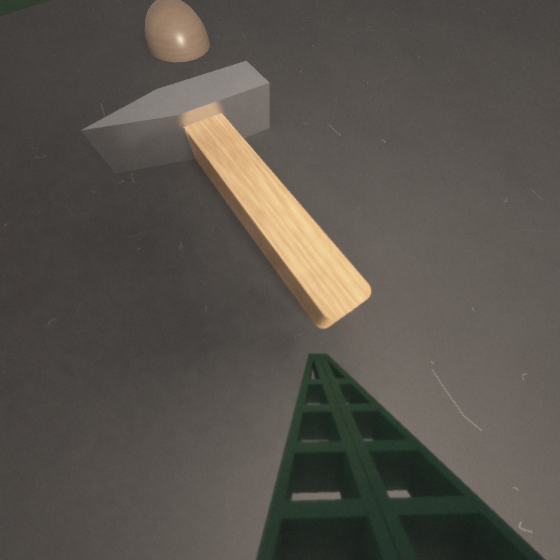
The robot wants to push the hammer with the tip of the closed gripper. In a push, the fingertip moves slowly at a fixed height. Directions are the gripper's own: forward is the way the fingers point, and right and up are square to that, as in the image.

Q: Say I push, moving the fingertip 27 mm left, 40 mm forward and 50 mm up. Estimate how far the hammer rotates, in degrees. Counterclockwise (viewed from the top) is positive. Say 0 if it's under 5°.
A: 0
